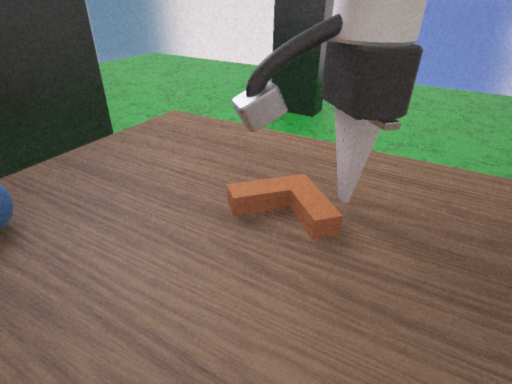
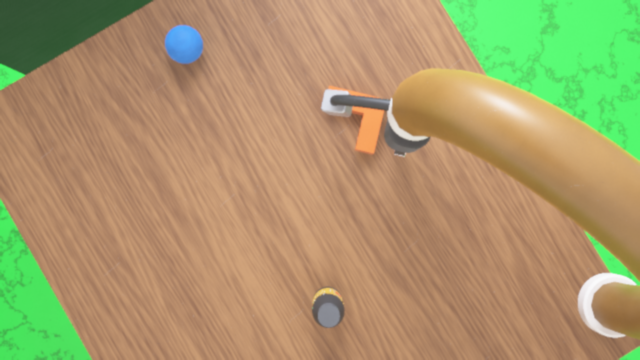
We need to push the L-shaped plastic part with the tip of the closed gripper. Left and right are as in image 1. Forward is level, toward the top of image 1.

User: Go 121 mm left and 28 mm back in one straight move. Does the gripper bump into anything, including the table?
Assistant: Yes
